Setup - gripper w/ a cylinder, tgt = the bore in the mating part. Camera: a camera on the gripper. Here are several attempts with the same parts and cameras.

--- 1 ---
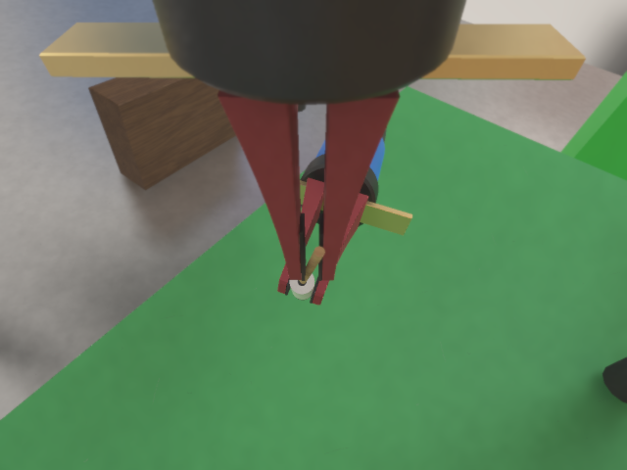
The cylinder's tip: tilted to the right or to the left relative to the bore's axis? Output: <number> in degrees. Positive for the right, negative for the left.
-6

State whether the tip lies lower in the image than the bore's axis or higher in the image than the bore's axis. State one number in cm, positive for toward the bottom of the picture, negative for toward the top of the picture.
0.1

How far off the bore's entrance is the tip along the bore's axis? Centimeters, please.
Hard to tell from nearly end-on: probably 0.4 to 2.7 cm. A side view would settle it.

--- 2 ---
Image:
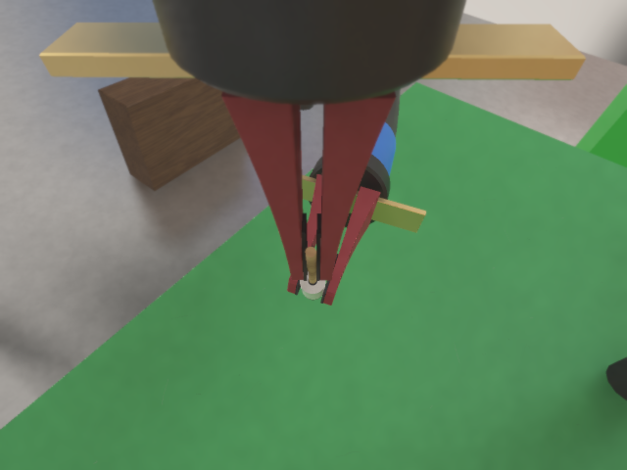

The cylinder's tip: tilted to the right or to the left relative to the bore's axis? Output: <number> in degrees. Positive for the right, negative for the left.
0

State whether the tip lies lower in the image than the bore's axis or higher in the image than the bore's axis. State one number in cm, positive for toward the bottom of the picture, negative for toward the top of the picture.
0.0

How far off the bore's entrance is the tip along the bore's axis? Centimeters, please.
Hard to tell from nearly end-on: probably 0 to 1.8 cm. A side view would settle it.

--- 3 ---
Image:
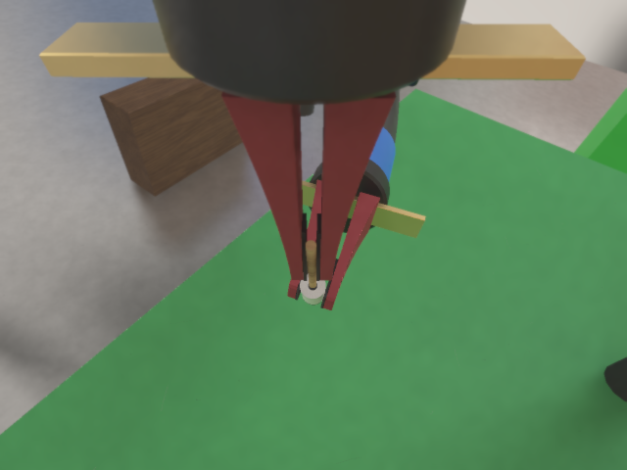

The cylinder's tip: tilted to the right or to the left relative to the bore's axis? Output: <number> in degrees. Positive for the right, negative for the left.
0

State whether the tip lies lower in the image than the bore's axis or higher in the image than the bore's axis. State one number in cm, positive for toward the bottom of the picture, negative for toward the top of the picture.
0.0

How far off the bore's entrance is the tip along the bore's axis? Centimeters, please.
Hard to tell from nearly end-on: probably 0 to 2 cm. A side view would settle it.

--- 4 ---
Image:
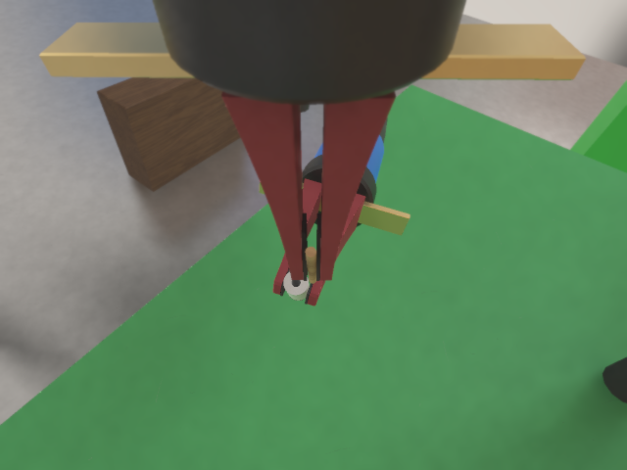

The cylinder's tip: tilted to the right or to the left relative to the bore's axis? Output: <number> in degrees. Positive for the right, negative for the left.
0

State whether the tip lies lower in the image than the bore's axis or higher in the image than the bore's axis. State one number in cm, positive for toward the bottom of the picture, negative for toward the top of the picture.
0.0

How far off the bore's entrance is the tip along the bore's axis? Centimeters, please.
Hard to tell from nearly end-on: probably 0.5 to 2.8 cm. A side view would settle it.

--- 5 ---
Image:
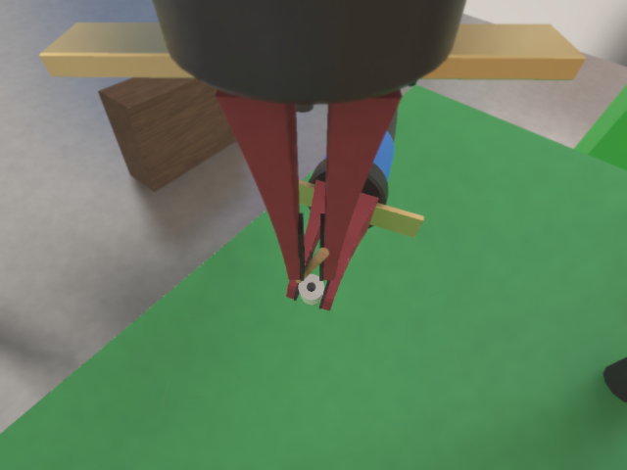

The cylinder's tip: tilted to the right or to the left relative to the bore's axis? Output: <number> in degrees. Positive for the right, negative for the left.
-11

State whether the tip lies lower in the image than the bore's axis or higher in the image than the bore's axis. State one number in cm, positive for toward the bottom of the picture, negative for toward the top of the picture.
-0.3

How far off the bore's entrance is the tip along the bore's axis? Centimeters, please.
Hard to tell from nearly end-on: probably 0.1 to 2.3 cm. A side view would settle it.

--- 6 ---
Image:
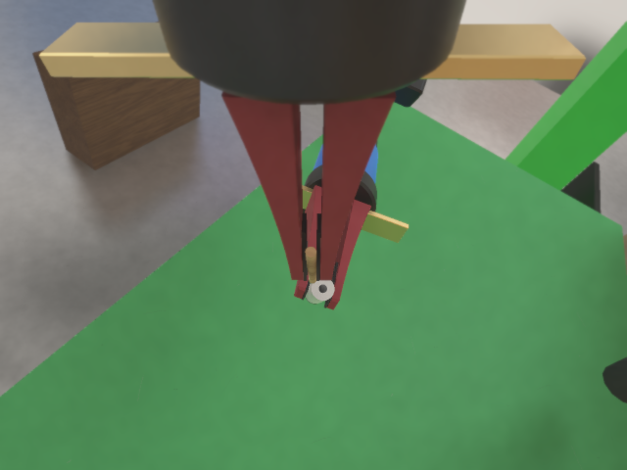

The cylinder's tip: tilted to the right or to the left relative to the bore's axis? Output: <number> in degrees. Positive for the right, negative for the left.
10

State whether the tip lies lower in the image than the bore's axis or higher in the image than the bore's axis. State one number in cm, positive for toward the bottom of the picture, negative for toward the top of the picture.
-0.2

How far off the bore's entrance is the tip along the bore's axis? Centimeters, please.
Hard to tell from nearly end-on: probably 1.9 to 4.3 cm. A side view would settle it.

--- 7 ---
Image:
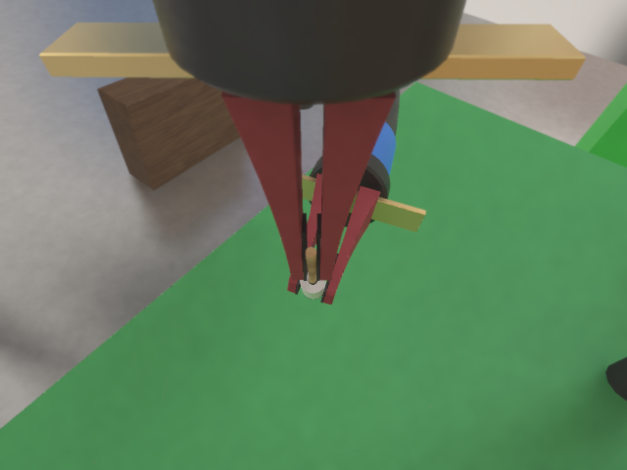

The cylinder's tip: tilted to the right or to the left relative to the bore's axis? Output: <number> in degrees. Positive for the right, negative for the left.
0

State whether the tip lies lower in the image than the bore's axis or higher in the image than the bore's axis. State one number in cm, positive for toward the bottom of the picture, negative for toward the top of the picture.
0.0

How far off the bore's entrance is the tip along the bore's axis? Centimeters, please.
Hard to tell from nearly end-on: probably 0 to 1.8 cm. A side view would settle it.

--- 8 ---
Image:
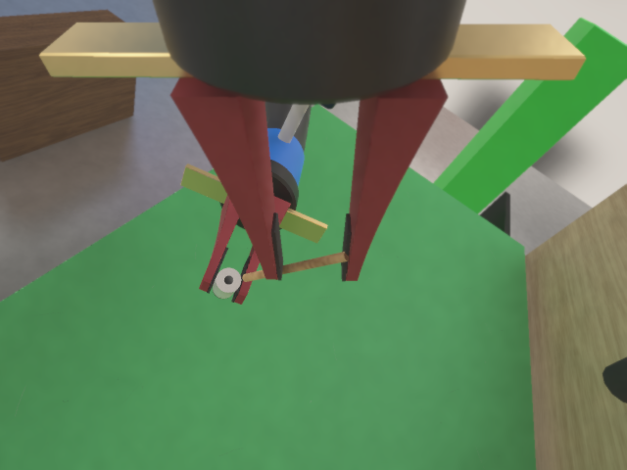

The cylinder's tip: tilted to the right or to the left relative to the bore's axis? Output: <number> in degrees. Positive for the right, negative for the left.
-31

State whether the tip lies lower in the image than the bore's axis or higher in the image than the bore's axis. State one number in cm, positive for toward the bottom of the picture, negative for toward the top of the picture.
0.3

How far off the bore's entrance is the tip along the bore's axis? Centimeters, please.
Hard to tell from nearly end-on: probably 2.2 to 4.6 cm. A side view would settle it.
